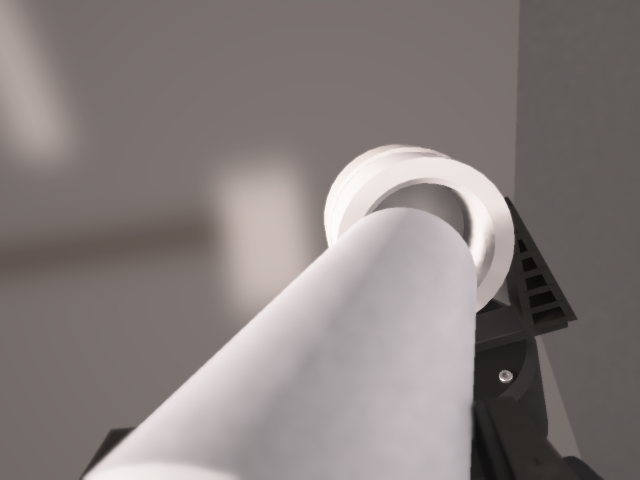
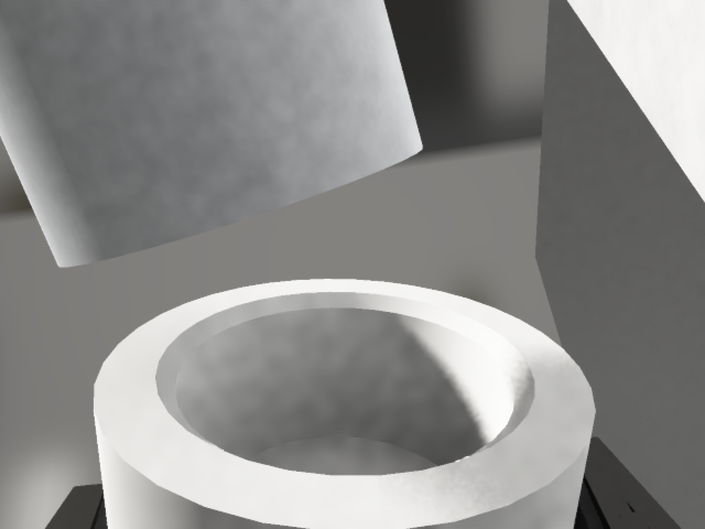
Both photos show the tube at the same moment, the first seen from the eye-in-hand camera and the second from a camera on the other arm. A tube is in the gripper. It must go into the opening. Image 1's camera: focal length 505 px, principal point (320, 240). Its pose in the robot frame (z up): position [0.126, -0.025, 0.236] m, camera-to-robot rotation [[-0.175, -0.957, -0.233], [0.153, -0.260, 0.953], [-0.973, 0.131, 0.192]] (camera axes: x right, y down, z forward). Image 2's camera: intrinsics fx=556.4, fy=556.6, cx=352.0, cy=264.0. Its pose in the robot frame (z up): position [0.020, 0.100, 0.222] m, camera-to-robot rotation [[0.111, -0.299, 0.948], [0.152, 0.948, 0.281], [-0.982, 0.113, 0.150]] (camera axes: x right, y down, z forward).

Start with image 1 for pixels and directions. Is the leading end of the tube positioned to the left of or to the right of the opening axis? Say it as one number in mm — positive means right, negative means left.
-11
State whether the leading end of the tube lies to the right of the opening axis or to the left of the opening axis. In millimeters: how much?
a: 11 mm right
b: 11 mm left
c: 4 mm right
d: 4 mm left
b
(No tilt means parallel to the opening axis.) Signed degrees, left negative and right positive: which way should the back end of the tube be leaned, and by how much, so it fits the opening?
+19°
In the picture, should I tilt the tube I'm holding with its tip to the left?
Yes
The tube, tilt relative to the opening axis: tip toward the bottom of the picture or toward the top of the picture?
up
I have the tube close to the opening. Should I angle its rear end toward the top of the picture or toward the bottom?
Top
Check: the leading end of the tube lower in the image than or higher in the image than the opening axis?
lower
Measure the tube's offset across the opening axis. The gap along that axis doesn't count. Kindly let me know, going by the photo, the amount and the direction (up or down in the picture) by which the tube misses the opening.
Down, 4 mm
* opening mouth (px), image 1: (425, 247)
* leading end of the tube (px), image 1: (401, 277)
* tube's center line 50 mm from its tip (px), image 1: (361, 364)
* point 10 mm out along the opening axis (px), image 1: (433, 256)
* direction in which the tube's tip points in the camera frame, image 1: [0.30, -0.25, 0.92]
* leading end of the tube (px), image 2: (247, 199)
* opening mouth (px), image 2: (346, 355)
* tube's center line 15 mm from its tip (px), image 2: (199, 61)
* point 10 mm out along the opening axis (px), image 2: (349, 277)
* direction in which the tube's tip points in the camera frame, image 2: [0.29, 0.93, 0.23]
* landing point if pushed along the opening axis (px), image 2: (251, 354)
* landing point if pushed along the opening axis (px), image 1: (390, 259)
